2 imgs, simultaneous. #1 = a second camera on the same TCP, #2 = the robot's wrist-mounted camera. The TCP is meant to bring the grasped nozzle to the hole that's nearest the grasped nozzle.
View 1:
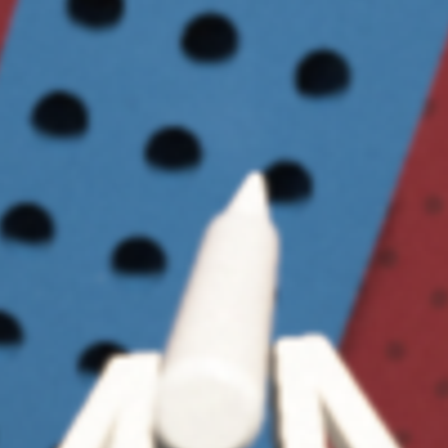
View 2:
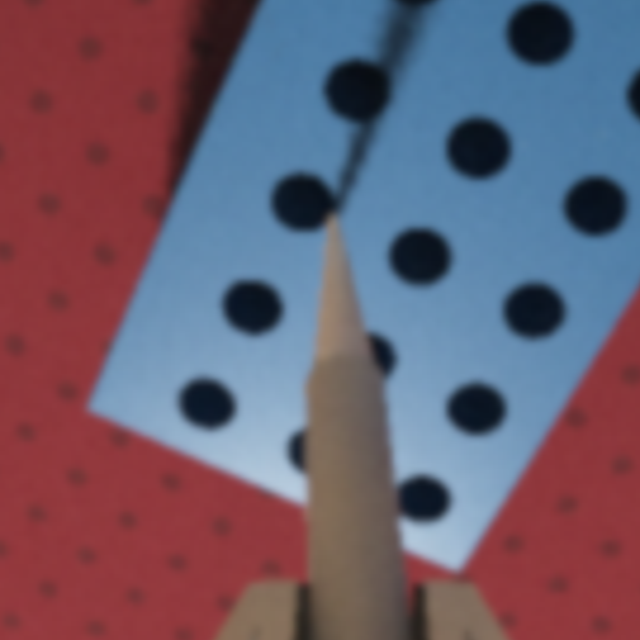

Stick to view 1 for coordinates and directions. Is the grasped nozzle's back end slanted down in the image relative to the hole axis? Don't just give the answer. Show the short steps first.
Tip at (255, 178)
50 mm back along its center line: (239, 252)
If it were straight, that would be at (295, 265)
The difference has a component of 12.6 px up in the image
At about 7.67 px/mm, that's 12.6 / 7.67 = 1.6 mm
Its back end leans asin(1.6 / 50) = 2° that way, so its tip points down in the image
Answer: No
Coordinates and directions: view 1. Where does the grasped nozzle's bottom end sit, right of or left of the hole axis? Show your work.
Tip at (255, 178), hole at (285, 188)
Gap along the axis ≈ 0.3 mm
Pushed straight in, it lands at (255, 177)
Its miss has a component of 29.7 px left
Scale that way ≈ 6.11 px/mm
Offset = 29.7 / 6.11 = 4.9 mm
Answer: Left
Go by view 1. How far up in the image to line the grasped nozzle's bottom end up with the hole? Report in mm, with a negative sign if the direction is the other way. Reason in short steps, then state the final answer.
Tip at (255, 178), hole at (285, 188)
Gap along the axis ≈ 0.3 mm
Pushed straight in, it lands at (255, 177)
Its miss has a component of 10.9 px up in the image
Scale that way ≈ 5.99 px/mm
Offset = 10.9 / 5.99 = 1.8 mm
Answer: -1.8
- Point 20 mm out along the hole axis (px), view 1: (301, 218)
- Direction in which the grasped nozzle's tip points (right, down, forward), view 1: [0.07, -0.20, 0.98]
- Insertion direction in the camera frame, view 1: [-0.07, -0.23, 0.97]
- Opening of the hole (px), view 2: (302, 202)
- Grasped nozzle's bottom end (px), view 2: (334, 219)
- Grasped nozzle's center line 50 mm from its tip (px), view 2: (345, 400)
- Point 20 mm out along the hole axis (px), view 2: (283, 256)
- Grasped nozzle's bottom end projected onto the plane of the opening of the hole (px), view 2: (334, 218)
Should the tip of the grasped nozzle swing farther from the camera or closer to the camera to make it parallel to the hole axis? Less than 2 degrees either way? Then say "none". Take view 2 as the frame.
none
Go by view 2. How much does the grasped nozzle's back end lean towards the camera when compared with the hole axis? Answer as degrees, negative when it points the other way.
0
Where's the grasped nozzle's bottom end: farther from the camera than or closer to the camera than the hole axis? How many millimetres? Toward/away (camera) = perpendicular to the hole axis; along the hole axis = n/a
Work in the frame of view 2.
Farther, 0.9 mm
